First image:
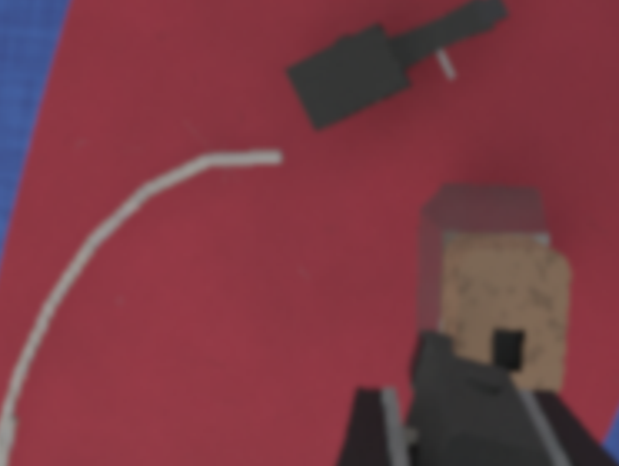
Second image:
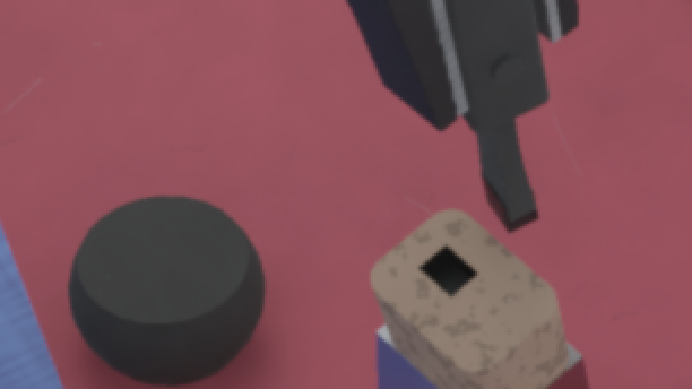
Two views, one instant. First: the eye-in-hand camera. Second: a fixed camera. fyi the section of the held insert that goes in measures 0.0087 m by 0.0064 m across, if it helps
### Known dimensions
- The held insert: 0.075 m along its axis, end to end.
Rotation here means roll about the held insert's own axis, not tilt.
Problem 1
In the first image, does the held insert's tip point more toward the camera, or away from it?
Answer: away
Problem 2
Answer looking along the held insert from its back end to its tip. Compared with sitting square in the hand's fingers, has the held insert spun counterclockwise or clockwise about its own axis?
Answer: clockwise
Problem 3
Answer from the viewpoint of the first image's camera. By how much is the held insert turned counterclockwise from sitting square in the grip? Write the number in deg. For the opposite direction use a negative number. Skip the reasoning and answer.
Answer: -14
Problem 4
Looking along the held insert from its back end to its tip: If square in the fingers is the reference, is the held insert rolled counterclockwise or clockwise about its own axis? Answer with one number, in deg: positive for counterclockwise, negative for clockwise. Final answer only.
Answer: -14
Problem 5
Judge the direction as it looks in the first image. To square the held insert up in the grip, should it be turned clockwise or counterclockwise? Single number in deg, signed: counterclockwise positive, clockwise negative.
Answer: 14
